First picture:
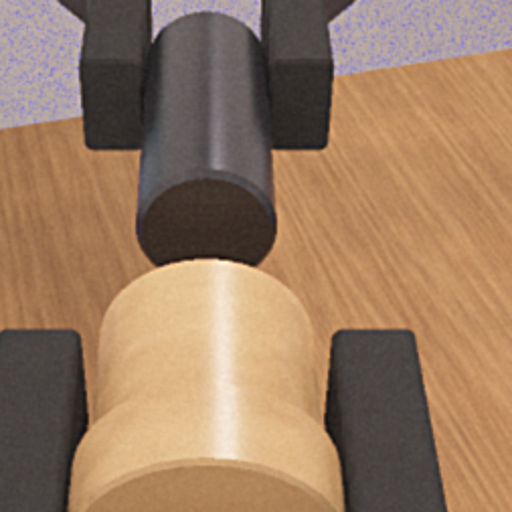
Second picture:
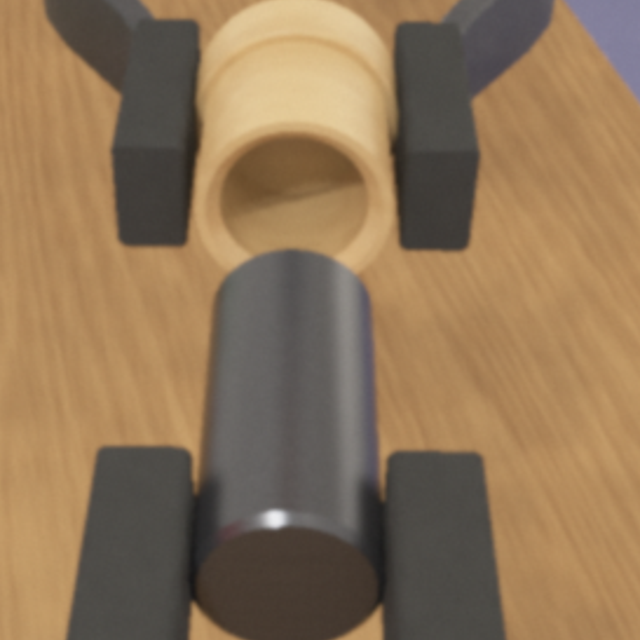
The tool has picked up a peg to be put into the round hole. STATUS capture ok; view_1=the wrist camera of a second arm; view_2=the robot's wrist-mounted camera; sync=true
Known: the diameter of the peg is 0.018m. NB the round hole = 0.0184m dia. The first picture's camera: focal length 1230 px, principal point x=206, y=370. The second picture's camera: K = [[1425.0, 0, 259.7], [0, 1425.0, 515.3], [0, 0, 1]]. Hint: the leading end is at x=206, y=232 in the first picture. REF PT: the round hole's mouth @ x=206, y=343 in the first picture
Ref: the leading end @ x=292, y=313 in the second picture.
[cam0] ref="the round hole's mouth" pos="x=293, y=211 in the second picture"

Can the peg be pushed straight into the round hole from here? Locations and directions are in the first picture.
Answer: Yes. It's lined up and straight, so slide it straight in.
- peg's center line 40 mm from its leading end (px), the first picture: x=206, y=70
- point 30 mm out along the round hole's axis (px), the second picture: x=291, y=364
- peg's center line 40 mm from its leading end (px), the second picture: x=287, y=573
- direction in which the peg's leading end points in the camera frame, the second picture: [0.03, -0.70, 0.72]
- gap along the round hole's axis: 20.8 mm
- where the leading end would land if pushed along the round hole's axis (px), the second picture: x=293, y=211
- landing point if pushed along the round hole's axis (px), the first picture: x=206, y=343
